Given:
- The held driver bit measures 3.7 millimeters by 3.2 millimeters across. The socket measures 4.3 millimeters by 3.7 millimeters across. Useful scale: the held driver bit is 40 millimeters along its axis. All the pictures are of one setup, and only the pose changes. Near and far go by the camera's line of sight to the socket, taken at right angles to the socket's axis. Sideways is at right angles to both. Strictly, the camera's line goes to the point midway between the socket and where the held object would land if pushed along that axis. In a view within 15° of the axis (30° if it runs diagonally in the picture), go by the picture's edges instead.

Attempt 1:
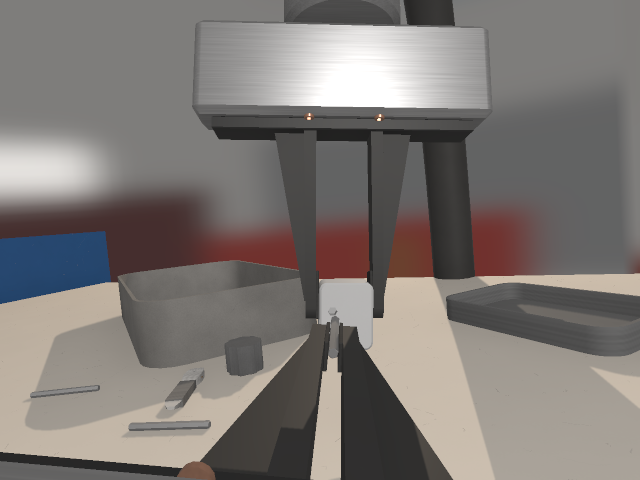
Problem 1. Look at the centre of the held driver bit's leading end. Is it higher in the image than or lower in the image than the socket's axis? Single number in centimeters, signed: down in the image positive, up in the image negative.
0.1
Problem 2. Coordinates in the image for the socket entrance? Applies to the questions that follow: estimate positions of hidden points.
[332, 311]
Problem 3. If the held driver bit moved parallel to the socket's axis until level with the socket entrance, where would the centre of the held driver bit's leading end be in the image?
[333, 314]

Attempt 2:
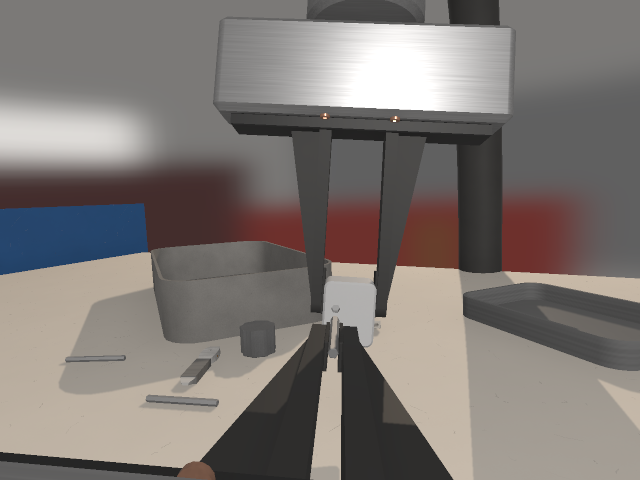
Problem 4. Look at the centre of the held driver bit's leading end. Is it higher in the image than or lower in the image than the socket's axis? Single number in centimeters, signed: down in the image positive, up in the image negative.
0.0
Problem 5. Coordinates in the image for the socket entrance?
[335, 308]
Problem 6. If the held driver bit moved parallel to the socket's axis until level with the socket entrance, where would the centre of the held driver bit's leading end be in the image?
[335, 308]

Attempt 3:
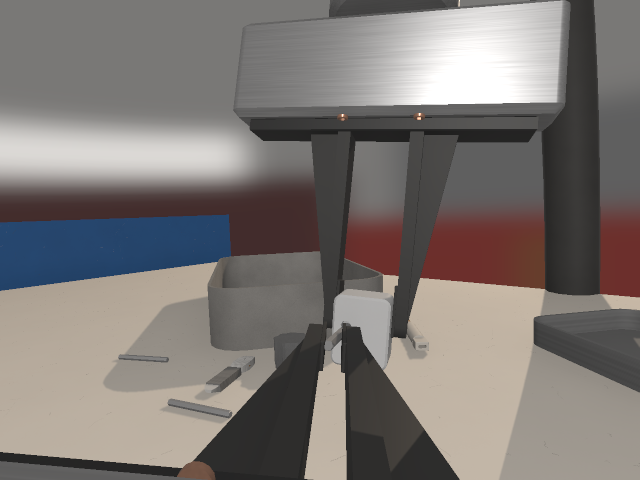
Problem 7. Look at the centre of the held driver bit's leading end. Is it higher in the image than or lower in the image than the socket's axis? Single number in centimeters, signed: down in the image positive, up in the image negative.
0.0
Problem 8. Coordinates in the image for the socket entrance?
[345, 325]
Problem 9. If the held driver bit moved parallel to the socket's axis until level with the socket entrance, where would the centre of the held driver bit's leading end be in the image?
[348, 325]

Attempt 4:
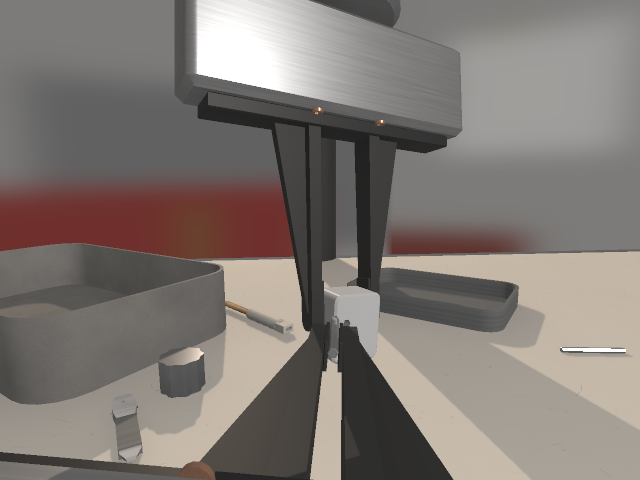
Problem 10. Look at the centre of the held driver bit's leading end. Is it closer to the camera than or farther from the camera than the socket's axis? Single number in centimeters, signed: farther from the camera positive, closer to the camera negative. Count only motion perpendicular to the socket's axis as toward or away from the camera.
-0.7
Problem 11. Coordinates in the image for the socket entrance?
[346, 324]
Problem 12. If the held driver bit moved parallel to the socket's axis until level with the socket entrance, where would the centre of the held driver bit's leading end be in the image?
[333, 319]

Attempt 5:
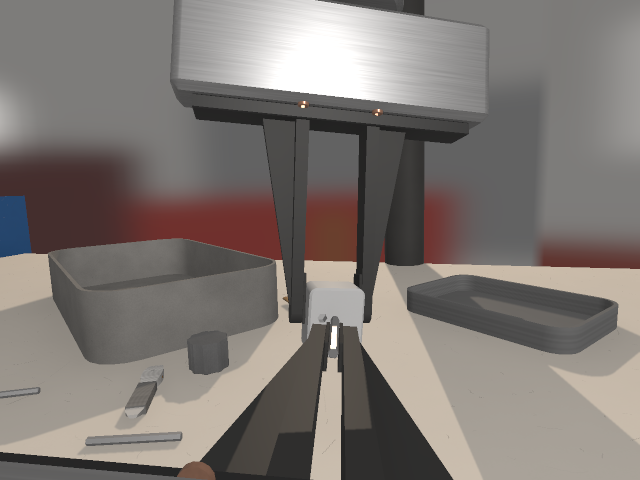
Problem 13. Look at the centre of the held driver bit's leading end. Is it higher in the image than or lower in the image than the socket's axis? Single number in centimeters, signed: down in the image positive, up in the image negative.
0.0
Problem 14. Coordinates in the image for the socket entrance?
[322, 318]
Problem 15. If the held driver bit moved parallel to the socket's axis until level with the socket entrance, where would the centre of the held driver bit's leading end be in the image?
[333, 318]

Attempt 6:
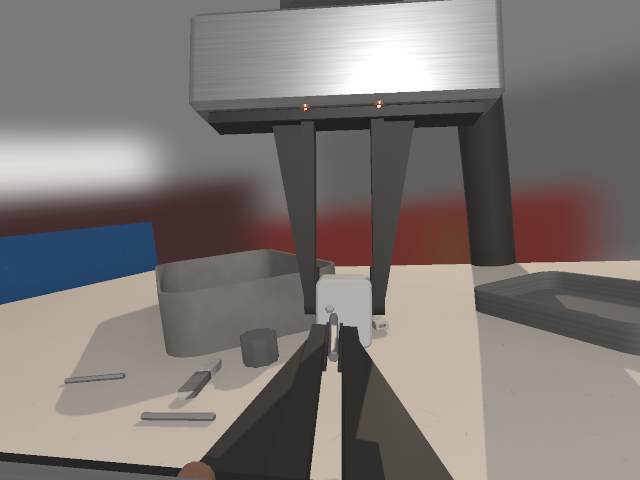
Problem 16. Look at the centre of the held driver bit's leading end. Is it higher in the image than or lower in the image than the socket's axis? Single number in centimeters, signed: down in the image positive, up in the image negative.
0.2
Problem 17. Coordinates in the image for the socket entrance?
[329, 308]
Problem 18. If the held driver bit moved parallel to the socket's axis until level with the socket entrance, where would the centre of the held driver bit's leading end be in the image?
[334, 312]

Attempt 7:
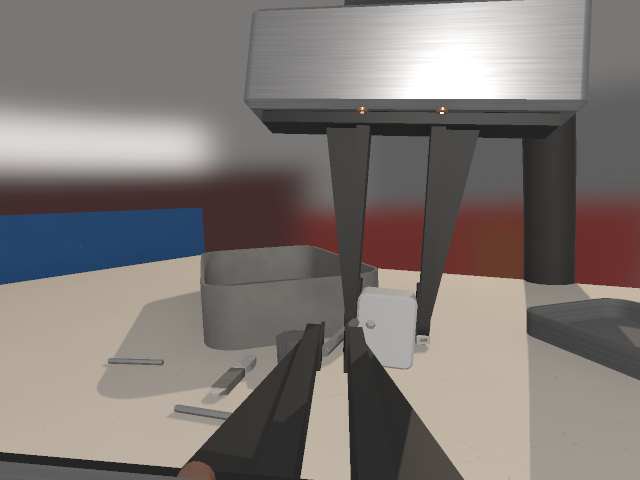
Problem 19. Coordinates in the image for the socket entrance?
[370, 324]
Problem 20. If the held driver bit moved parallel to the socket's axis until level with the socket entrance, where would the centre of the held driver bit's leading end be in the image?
[355, 321]

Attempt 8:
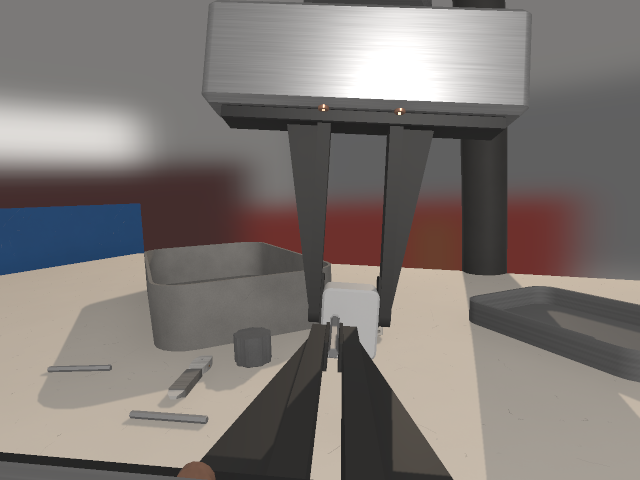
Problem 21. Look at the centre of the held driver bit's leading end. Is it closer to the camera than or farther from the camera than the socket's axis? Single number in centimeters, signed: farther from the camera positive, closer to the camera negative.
0.0
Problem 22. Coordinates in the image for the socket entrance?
[335, 318]
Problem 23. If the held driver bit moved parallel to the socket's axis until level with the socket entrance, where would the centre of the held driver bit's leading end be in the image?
[335, 318]
